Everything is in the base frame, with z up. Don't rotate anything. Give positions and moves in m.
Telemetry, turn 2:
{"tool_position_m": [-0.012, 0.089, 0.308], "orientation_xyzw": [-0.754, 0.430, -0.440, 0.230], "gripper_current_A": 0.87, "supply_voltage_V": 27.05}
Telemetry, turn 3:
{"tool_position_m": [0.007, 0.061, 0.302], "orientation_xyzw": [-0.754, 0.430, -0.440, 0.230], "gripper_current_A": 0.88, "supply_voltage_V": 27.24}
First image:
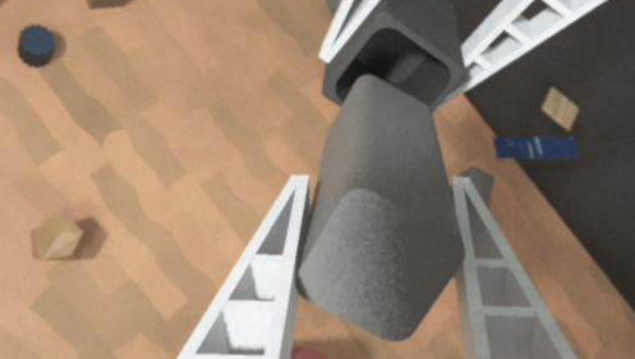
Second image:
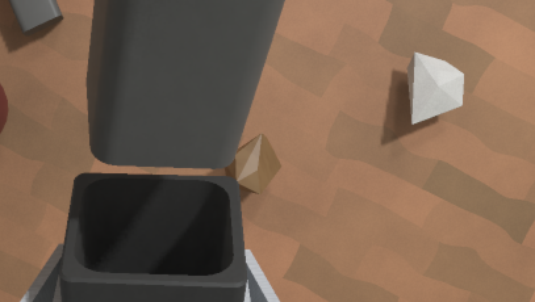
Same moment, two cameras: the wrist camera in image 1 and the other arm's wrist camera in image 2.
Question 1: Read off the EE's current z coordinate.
0.302
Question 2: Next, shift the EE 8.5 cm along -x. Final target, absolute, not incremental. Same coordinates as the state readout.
[-0.078, 0.061, 0.302]
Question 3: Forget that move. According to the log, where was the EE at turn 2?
[-0.012, 0.089, 0.308]
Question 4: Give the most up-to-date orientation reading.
[-0.754, 0.430, -0.440, 0.230]
